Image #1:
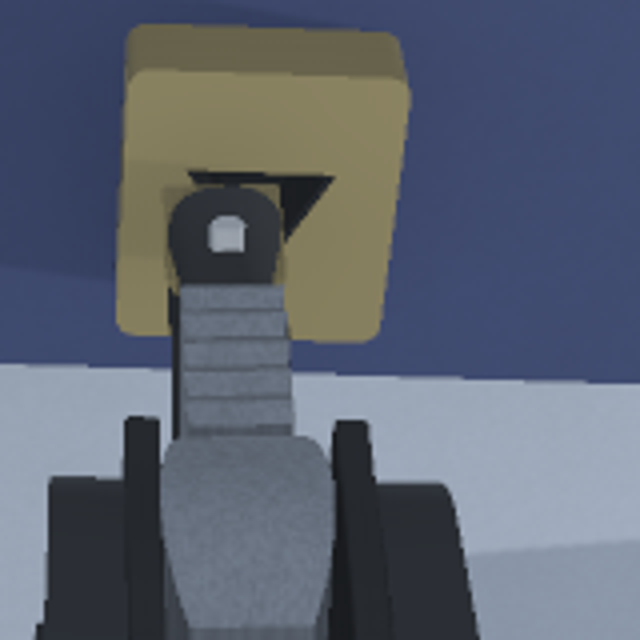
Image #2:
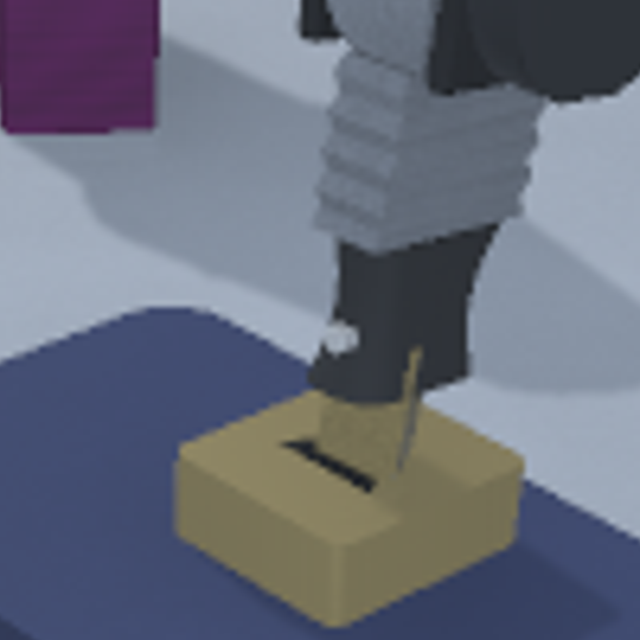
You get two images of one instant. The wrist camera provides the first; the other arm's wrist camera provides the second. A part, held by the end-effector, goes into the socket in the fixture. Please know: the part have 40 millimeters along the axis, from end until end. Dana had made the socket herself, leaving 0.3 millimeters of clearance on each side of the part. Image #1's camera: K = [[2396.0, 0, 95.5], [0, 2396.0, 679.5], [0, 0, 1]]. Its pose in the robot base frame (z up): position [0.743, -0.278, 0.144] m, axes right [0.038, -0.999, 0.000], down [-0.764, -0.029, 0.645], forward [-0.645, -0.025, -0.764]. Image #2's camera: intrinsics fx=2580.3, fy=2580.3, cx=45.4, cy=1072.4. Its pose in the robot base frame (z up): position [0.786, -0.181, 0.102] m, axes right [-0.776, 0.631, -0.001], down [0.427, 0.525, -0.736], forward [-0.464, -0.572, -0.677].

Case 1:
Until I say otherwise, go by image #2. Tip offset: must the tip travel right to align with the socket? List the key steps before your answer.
Tip at [373, 461], socket at [350, 455]
Gap along the axis ≈ 0.6 mm
Pushed straight in, it lands at [372, 470]
Its miss has a component of 22.9 px right
Scale that way ≈ 14.89 px/mm
Offset = 22.9 / 14.89 = 1.5 mm
Answer: No
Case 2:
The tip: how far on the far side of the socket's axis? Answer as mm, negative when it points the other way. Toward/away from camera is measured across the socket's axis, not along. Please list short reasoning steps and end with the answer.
Image #2: tip at [373, 461], socket at [350, 455]
Image #1: tip at [220, 211], socket at [258, 211]
Let g be the gap along the axis, d the offset away from image #2's camera, and s the offset to the right in image #2
s ≈ 1.5 mm
In image #2 it looks -0.3 mm out along the axis: 0.88 g + 0.48 d = -0.3
In image #1 it looks -2.3 mm across the axis (right is positive): 0.55 d - 0.84 s = -2.3
Solving: g = 0.7 mm, d = -1.9 mm
Answer: -1.9
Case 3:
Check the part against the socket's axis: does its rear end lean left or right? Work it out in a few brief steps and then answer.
Tip at [373, 461]
20 mm back along its center line: [429, 162]
If it were straight, that would be at [400, 171]
The difference has a component of 27.6 px right
At about 16.22 px/mm, that's 27.6 / 16.22 = 1.7 mm
Its rear end leans asin(1.7 / 20) = 5° that way, so its tip points left
Answer: Right
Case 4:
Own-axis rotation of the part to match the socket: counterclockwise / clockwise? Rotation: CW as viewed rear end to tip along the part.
Clockwise
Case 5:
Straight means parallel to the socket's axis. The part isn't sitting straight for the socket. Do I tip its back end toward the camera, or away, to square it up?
Toward
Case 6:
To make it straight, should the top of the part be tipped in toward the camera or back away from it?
It should be tipped 6 degrees in toward the camera.
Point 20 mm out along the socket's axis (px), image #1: [277, 394]
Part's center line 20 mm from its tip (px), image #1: [233, 433]
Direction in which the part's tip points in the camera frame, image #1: [0.00, -0.74, 0.67]
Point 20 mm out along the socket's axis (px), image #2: [376, 168]
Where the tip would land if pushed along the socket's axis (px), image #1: [219, 206]
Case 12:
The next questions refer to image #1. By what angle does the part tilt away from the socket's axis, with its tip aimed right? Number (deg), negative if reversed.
1
